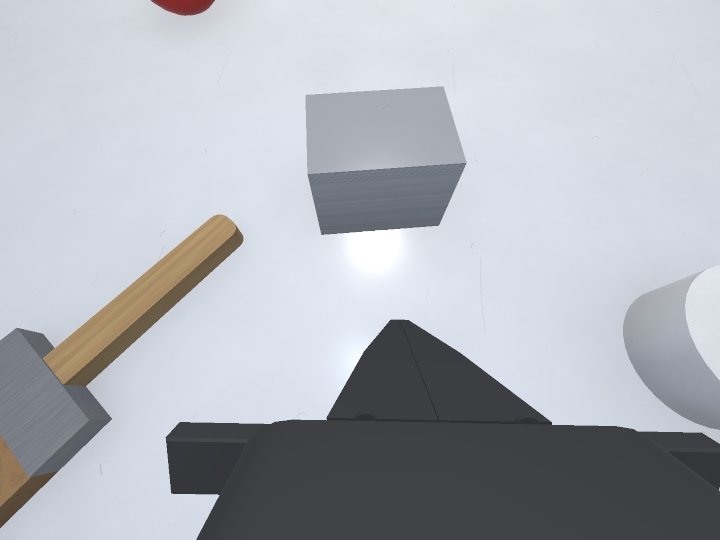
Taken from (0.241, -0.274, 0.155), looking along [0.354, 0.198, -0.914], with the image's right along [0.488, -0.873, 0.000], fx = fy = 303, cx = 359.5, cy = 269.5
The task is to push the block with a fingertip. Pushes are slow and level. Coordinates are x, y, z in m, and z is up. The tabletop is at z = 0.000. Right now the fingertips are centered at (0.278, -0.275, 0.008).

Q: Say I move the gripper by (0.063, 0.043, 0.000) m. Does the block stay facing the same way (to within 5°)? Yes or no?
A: Yes
